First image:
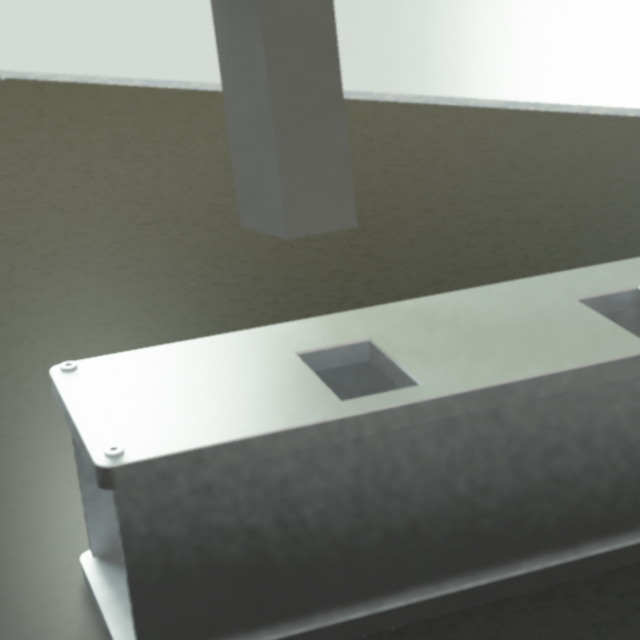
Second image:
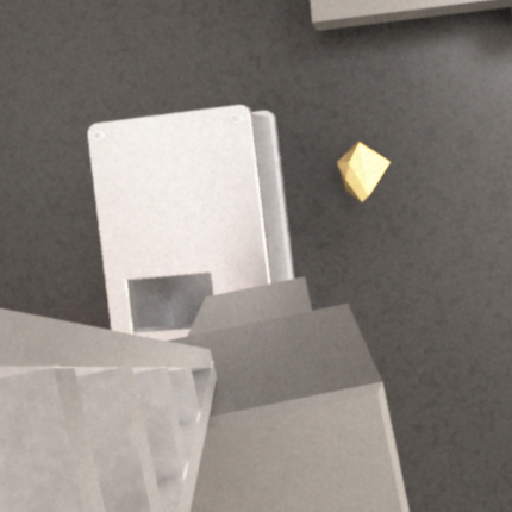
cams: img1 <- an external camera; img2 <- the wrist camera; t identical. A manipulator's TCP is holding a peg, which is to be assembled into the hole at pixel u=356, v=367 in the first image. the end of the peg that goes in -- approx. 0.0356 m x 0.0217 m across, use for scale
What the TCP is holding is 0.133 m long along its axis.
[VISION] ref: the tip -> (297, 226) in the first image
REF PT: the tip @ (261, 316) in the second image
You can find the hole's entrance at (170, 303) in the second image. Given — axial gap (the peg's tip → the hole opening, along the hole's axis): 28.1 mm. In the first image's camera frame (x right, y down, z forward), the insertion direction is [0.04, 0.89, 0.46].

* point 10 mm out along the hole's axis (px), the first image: (354, 333)
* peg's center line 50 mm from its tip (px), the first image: (275, 46)
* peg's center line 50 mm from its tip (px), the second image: (256, 370)
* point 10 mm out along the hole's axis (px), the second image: (162, 310)
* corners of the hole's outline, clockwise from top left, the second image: (126, 280), (209, 273), (216, 327), (132, 333)
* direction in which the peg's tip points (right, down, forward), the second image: [0.01, -0.02, 1.00]
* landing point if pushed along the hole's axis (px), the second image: (273, 295)
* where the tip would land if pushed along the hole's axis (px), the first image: (303, 317)

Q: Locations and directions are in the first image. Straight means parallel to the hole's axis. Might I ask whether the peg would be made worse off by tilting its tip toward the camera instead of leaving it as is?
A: Yes

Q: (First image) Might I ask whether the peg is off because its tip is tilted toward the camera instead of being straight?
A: Yes

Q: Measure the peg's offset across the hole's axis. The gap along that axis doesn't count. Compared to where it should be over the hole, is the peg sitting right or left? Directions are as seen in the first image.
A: left

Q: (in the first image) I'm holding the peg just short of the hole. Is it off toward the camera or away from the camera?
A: It's off away from the camera.

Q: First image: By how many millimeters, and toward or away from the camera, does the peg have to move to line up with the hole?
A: 41 mm toward the camera.

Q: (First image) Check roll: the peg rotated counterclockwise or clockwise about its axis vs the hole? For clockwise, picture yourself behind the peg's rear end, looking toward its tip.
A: counterclockwise

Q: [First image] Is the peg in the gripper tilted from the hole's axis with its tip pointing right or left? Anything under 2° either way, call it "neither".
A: right

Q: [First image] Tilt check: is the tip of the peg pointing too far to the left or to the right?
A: right

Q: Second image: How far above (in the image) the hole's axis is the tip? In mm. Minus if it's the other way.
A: 5

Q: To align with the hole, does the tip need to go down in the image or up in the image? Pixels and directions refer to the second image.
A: down
